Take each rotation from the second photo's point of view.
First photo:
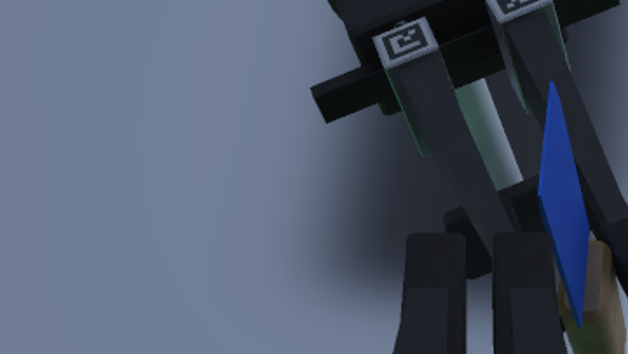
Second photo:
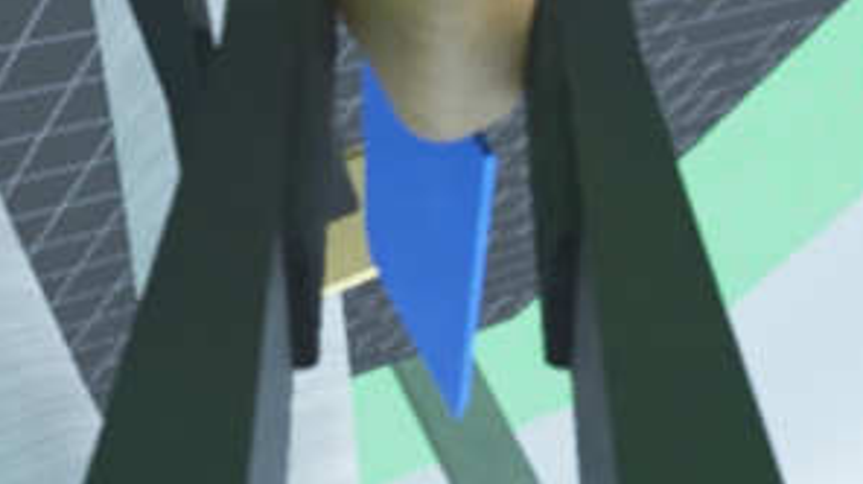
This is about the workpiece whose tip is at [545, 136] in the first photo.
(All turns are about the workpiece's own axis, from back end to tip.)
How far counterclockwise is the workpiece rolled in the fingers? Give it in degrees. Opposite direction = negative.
28
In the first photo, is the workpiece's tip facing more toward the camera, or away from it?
Toward
